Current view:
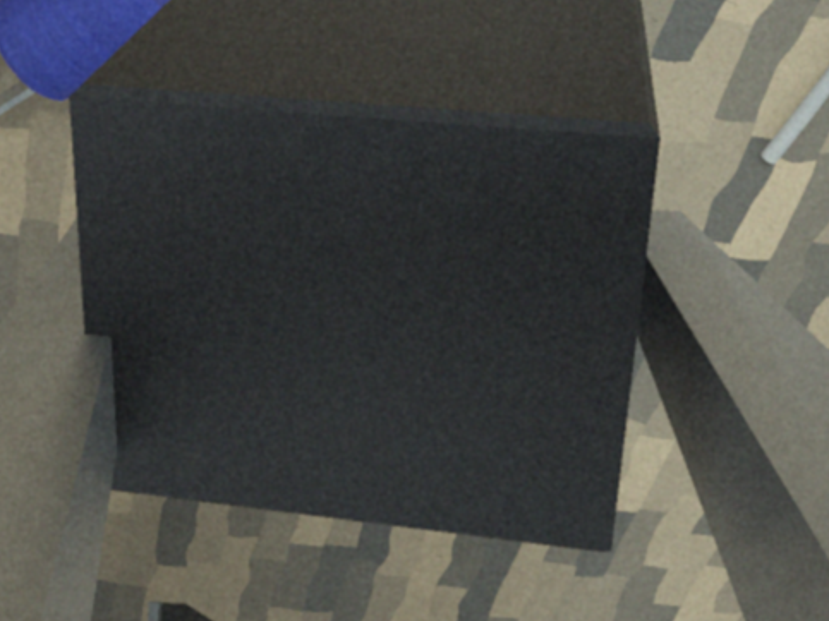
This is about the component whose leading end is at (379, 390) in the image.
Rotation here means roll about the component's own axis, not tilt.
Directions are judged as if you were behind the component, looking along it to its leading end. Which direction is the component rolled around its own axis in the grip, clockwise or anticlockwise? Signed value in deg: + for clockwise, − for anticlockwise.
12

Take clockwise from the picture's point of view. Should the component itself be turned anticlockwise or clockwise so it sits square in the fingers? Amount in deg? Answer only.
12° anticlockwise

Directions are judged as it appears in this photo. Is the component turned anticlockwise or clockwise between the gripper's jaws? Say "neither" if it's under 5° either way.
clockwise

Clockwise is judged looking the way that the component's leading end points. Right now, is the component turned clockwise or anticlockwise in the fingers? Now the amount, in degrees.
12° clockwise
